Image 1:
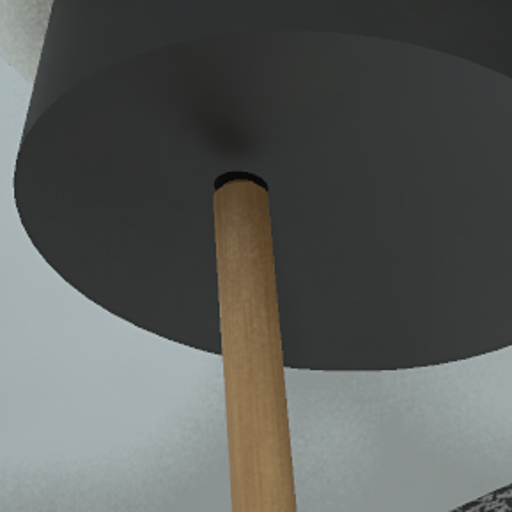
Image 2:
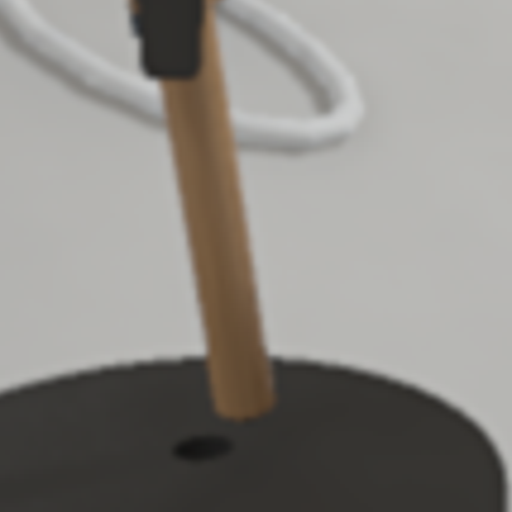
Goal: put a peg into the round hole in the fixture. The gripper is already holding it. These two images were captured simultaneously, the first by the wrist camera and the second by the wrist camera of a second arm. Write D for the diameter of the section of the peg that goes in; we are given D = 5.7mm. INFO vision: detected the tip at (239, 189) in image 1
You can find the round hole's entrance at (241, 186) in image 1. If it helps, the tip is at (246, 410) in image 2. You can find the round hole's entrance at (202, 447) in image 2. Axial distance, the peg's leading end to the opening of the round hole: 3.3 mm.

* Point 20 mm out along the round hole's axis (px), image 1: (227, 361)
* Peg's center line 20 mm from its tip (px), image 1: (254, 378)
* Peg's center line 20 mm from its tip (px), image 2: (215, 224)
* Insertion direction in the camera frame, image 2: [0.12, 0.84, 0.53]
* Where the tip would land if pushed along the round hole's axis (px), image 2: (249, 441)
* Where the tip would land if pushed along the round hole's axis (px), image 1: (241, 162)

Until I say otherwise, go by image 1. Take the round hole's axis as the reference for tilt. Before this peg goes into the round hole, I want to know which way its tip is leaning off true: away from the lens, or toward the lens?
Toward the lens

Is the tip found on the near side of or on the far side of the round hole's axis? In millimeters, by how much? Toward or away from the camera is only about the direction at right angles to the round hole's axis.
5 mm to the near side

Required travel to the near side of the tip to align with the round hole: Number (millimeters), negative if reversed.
-5

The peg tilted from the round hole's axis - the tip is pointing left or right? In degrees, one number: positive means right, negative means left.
-8

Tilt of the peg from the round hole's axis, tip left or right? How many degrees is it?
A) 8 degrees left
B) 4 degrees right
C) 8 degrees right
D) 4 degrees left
A

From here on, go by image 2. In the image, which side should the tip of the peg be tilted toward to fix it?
Left

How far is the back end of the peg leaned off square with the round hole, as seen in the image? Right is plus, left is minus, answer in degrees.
-2°
